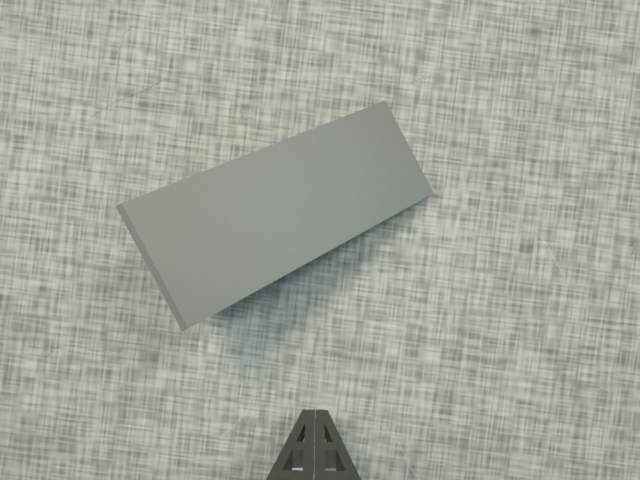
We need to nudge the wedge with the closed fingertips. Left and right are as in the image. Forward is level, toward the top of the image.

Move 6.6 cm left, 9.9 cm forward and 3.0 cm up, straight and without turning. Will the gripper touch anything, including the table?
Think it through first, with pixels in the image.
Path of the gripper's tip: (315, 414) to (94, 129)
Height above the table: 0.9 cm to 3.8 cm
After 5.1 cm, a finger hits the wedge at (222, 306).
Answer: Yes.

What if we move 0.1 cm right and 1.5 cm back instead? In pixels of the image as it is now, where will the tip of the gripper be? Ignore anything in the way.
(317, 454)

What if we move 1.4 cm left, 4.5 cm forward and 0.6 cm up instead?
(276, 296)

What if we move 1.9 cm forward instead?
(315, 365)
